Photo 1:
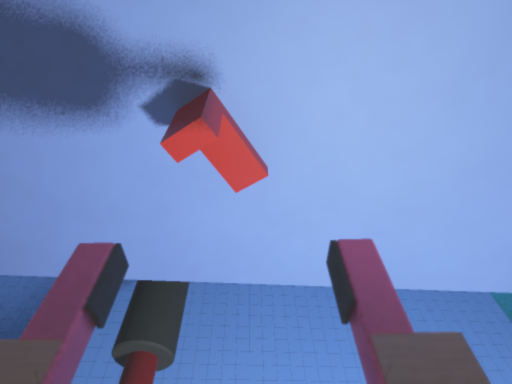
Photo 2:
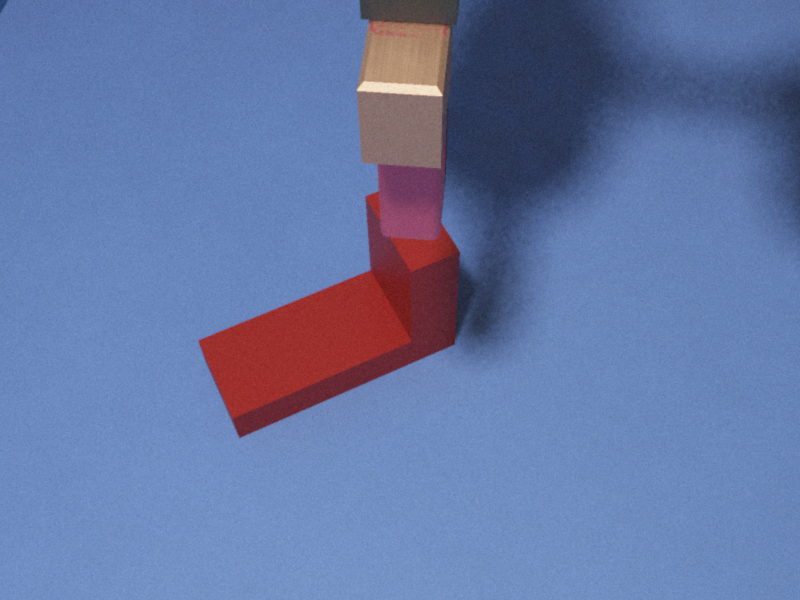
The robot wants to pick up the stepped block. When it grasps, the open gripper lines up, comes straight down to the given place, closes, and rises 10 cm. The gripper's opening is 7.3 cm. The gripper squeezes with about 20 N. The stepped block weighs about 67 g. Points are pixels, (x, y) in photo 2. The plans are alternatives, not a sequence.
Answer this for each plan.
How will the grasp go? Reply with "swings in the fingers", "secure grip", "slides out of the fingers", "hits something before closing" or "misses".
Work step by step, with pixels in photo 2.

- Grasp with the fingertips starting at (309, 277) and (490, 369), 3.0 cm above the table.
Way in: clear.
The fingers overlap it by 2.9 cm from their tips.
They meet a corner or a slope.
That's too steep for friction to hold.
Answer: slides out of the fingers

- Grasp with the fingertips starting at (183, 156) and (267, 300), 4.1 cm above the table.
Way in: clear.
Between the pads: nothing. They close 2.6 cm short of it.
Answer: misses
